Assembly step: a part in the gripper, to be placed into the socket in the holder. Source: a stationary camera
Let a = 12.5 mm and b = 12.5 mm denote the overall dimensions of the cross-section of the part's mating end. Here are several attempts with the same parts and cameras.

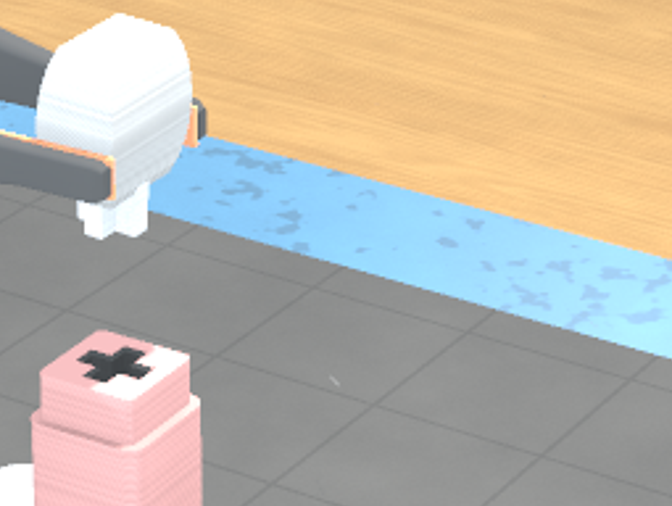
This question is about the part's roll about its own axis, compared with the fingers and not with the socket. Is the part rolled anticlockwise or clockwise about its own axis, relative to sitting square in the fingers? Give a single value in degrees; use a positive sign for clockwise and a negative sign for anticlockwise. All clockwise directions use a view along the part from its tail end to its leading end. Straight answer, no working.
0

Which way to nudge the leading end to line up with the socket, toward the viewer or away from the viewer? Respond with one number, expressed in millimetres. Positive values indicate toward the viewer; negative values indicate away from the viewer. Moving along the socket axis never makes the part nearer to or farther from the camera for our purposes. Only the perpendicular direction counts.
0.0

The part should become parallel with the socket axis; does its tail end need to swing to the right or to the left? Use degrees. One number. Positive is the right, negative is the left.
-2
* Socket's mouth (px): [115, 364]

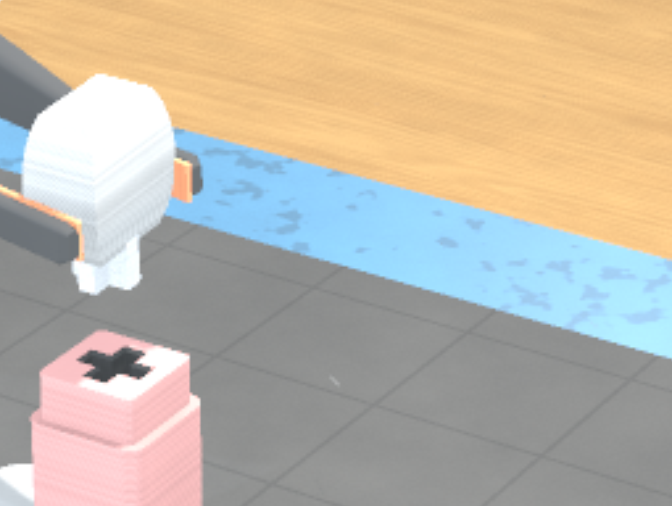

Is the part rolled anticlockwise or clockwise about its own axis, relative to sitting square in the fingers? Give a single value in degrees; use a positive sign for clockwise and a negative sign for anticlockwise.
-10

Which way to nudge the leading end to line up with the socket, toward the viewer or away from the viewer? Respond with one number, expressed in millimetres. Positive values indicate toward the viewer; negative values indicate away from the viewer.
+5.5

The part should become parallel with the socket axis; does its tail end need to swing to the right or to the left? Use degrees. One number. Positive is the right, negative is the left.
+2
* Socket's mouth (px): [115, 364]

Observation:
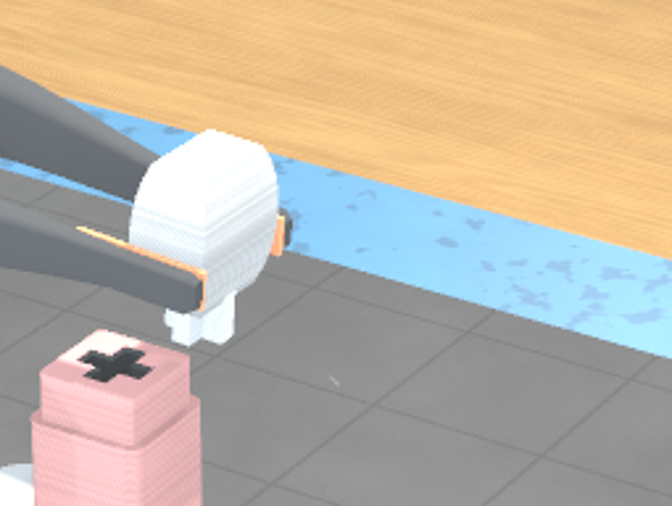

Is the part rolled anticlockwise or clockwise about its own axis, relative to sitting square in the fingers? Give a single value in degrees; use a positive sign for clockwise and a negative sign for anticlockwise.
0

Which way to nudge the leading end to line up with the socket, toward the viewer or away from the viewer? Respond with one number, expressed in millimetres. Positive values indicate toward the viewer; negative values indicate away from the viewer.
+4.3

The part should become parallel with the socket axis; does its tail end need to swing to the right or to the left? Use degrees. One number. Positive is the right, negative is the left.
-3
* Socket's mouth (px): [115, 364]

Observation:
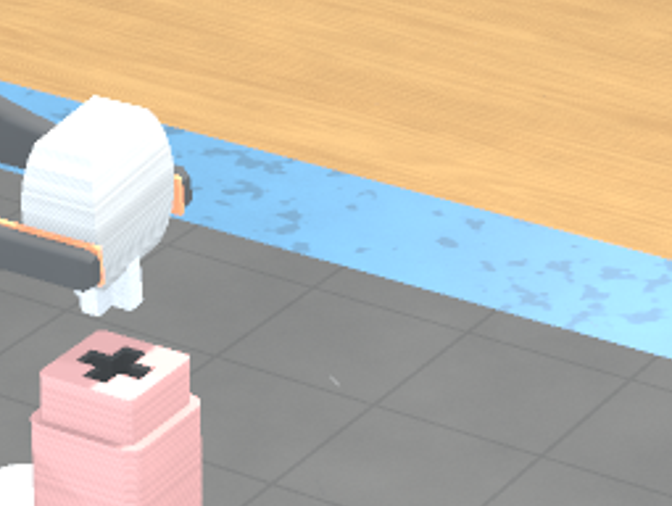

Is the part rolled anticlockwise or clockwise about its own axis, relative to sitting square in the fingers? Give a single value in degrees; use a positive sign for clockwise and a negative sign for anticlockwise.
0

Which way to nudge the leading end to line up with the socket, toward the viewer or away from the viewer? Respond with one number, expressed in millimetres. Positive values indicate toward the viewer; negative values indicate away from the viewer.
+2.1

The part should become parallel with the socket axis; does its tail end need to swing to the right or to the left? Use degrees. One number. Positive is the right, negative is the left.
+4
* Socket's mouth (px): [115, 364]

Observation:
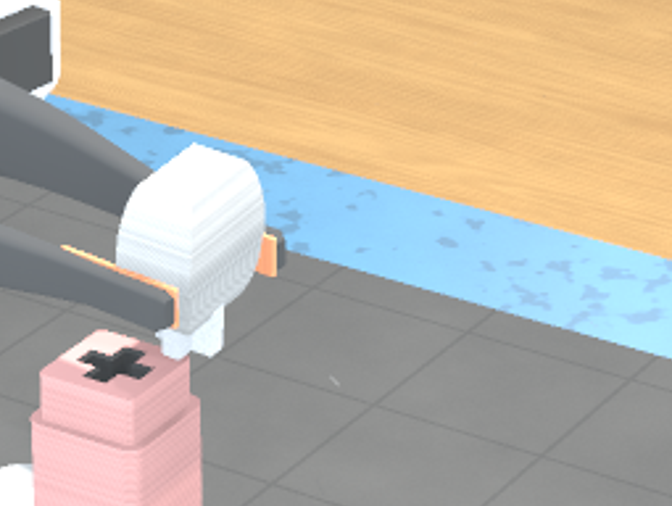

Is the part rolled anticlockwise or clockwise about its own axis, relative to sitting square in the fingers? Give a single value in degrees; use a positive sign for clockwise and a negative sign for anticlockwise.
-9

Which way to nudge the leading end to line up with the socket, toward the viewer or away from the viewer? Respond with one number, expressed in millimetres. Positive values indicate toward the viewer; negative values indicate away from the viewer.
+4.2

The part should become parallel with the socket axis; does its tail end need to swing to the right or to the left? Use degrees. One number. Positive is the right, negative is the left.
-1
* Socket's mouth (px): [115, 364]

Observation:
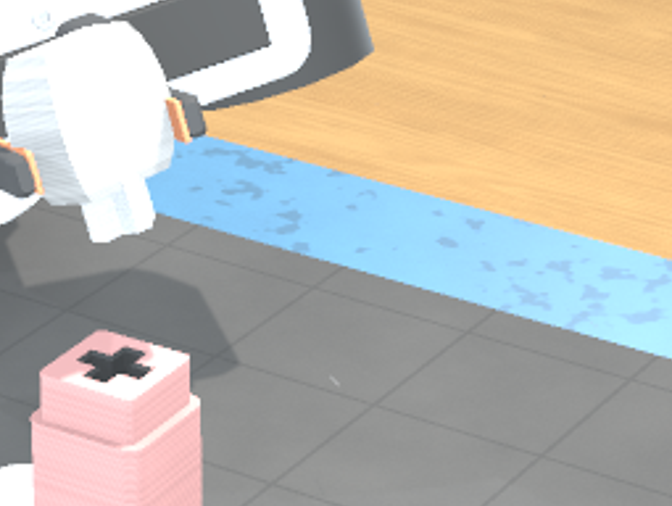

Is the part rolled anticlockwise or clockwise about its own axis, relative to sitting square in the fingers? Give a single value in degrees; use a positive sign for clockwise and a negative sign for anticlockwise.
-25

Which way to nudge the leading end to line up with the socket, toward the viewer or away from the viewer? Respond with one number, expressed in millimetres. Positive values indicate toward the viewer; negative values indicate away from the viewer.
+3.4

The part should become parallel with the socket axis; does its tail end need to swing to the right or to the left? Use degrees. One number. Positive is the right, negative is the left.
+16
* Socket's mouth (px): [115, 364]

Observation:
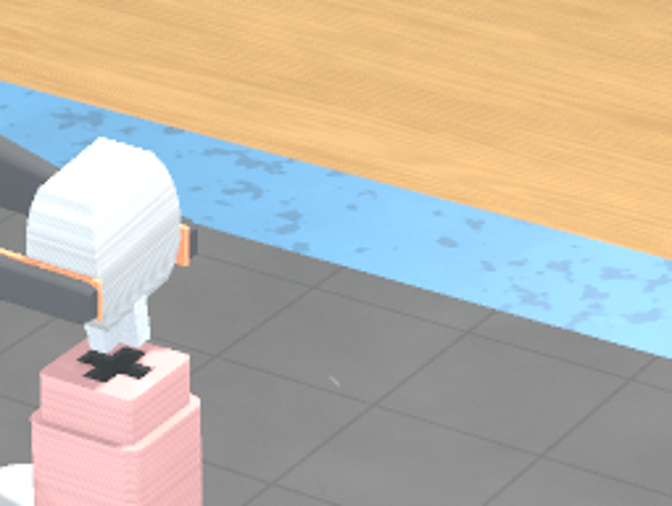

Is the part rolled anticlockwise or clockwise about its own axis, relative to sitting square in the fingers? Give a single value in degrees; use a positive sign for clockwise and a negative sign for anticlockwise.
0

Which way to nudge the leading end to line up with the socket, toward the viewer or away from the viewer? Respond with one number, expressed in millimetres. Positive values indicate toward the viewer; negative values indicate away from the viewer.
+4.1

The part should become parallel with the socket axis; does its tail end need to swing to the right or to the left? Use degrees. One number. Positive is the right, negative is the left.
+5
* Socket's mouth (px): [115, 364]

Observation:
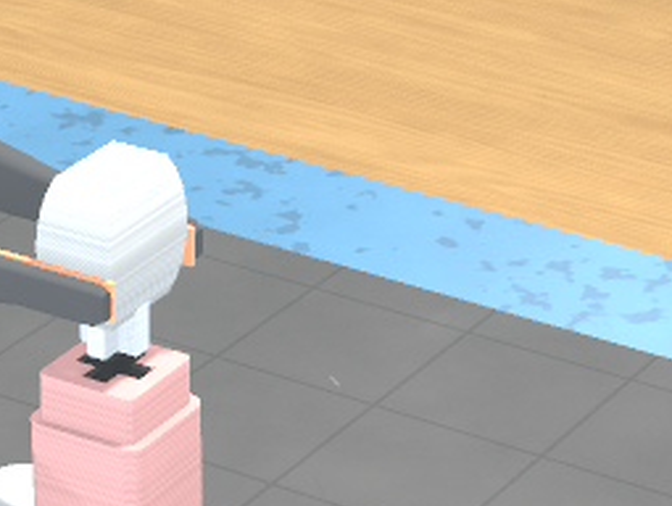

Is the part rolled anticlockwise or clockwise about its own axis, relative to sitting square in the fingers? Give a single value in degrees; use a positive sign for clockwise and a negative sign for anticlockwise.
0

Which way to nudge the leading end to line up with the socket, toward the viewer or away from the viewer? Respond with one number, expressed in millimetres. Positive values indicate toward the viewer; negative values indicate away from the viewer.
0.0

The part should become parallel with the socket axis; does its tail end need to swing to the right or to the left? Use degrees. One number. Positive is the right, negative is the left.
0
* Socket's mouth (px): [115, 364]
